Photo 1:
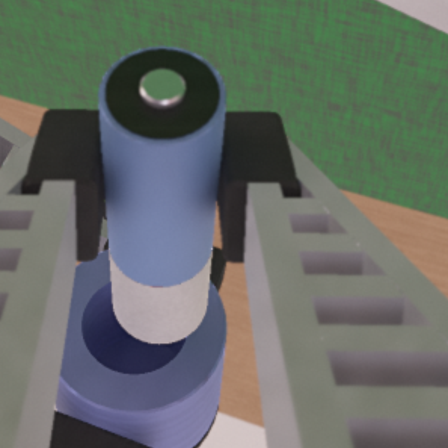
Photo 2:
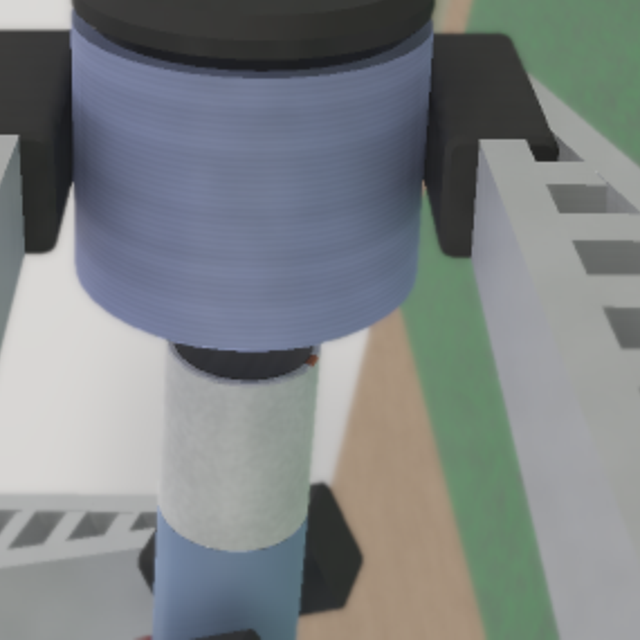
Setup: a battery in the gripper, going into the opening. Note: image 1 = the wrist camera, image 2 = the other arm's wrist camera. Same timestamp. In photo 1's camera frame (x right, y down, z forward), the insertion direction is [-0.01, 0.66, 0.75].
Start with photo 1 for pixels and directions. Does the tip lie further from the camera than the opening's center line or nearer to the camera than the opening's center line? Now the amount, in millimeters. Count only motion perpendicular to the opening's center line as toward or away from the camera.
1.5 mm nearer
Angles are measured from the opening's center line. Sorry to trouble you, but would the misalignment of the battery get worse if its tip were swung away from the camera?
Yes
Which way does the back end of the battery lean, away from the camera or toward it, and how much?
Toward the camera, 2 degrees.
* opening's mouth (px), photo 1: [135, 323]
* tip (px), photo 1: [160, 300]
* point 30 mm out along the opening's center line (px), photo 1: [131, 218]
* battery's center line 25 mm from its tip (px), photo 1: [161, 212]
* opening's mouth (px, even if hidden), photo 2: [245, 261]
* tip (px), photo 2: [243, 337]
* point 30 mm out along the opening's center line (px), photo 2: [238, 550]
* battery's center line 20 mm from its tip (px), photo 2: [232, 519]
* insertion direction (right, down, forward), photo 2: [0.02, -0.95, -0.31]
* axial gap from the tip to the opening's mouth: 10.1 mm
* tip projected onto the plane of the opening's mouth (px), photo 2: [246, 238]
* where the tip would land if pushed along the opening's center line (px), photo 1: [159, 331]
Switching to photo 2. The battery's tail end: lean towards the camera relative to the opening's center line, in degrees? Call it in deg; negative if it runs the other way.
-1
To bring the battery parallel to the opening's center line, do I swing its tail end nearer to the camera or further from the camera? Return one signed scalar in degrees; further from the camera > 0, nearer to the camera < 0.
-1
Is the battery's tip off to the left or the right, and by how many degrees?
The right, 2°
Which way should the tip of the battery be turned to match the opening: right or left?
Left
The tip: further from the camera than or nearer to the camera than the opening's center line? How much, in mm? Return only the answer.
4.2 mm further
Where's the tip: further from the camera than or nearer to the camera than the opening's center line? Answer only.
further
